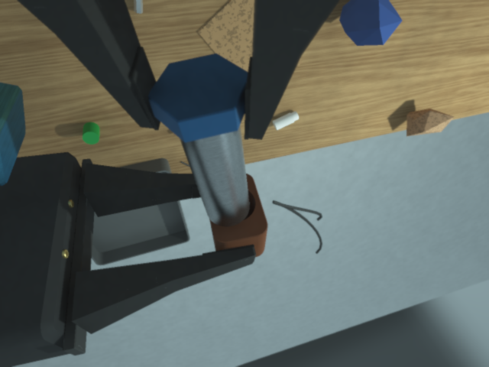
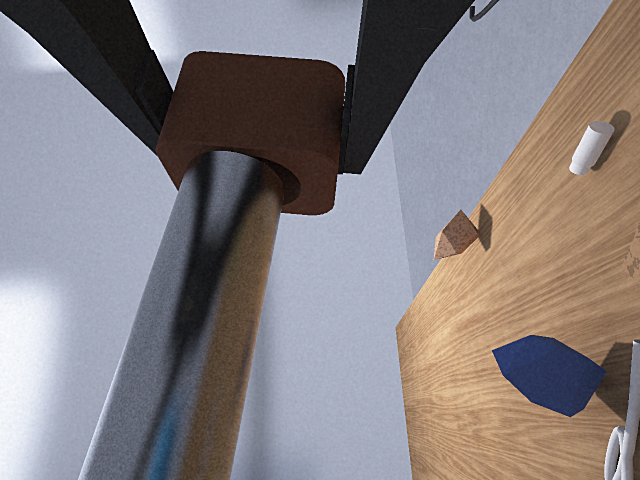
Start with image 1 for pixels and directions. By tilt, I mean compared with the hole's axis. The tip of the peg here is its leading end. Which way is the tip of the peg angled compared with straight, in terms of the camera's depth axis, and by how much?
Away from the camera, 2°

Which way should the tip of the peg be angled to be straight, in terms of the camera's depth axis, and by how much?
Toward the camera, 2°

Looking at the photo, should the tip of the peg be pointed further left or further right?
It should be pointed further left.

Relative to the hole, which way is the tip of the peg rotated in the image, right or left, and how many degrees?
Right, 5 degrees

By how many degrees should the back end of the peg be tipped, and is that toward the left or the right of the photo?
5°, toward the right.

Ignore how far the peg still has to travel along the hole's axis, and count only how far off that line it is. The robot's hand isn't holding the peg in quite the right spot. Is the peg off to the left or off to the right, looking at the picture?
It's off to the left.

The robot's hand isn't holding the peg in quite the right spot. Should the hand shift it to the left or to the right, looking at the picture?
It should shift it to the right.

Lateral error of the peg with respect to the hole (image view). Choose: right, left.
Left

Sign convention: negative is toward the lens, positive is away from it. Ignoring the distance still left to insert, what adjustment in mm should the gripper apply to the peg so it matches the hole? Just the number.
5
